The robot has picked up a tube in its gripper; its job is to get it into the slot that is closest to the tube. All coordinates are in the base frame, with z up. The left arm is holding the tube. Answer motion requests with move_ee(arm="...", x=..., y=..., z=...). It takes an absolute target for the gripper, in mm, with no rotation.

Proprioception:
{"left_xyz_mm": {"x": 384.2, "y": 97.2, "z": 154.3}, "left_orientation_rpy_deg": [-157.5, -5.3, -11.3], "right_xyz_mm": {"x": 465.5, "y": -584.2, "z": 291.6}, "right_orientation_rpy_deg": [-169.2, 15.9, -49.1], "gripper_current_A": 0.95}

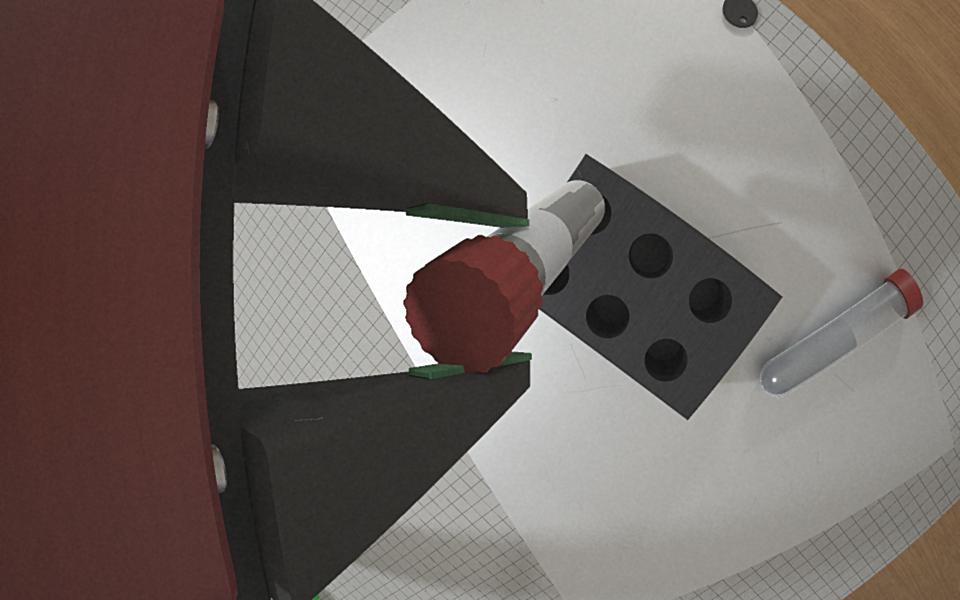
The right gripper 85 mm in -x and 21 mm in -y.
move_ee(arm="right", x=380.5, y=-605.2, z=291.6)
